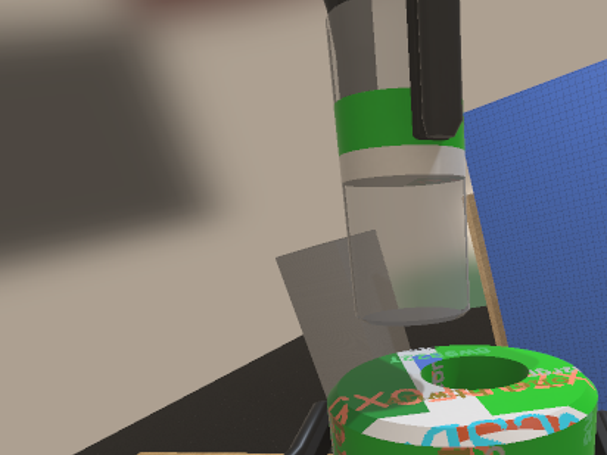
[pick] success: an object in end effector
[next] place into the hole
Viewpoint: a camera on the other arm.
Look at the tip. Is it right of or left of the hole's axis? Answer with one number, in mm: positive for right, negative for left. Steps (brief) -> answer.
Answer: Tip at (413, 315), hole at (474, 371)
Gap along the axis ≈ 14.2 mm
Pushed straight in, it lands at (417, 386)
Its miss has a component of 57.7 px left
Scale that way ≈ 4.85 px/mm
Offset = 57.7 / 4.85 = 11.9 mm
Answer: -11.9
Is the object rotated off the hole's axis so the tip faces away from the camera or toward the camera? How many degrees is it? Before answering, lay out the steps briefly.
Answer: If it were straight, the object would be seen about 79° from end-on
It's seen about 80° from end-on
Its rear end leans 80 - 79 = 1° away from the camera, so its tip points toward the camera
Answer: Toward, 1°
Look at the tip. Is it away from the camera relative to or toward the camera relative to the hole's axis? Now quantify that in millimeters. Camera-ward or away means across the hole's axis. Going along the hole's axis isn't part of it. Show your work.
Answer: Tip at (413, 315), hole at (474, 371)
Gap along the axis ≈ 14.2 mm
Pushed straight in, it lands at (417, 386)
Its miss has a component of 12.9 px toward the camera
Scale that way ≈ 1.57 px/mm
Offset = 12.9 / 1.57 = 8.2 mm
Answer: Toward, 8.2 mm
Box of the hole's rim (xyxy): [420, 355, 529, 389]
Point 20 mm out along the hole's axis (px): (472, 276)
